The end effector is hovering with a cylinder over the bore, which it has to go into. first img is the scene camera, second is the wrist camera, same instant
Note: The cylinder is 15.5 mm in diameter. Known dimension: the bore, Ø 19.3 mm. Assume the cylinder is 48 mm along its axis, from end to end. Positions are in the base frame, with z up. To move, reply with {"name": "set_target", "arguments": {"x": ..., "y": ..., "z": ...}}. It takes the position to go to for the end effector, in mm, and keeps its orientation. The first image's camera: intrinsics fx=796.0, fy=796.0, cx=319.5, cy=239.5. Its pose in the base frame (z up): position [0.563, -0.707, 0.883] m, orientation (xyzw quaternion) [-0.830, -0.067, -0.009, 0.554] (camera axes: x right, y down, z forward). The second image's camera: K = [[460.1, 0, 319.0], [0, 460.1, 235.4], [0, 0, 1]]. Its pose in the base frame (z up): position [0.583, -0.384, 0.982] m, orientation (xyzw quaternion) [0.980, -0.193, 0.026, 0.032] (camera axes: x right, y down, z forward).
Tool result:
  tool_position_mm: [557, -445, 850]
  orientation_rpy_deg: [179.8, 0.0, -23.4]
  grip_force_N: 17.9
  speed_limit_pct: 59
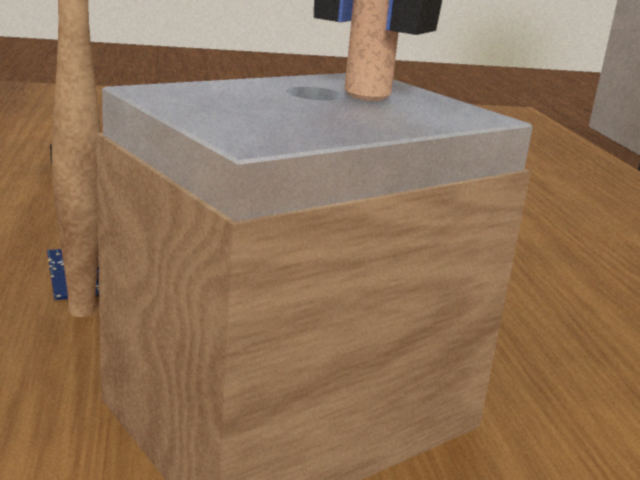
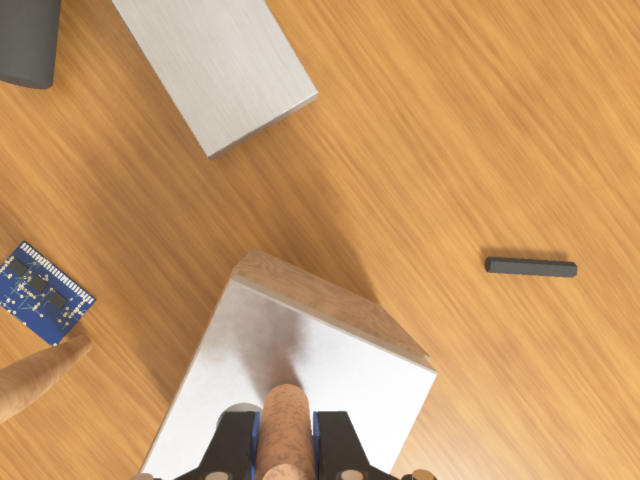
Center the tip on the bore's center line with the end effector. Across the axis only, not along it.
{"name": "set_target", "arguments": {"x": 540, "y": -448, "z": 850}}
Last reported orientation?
[179.8, 0.0, -23.4]
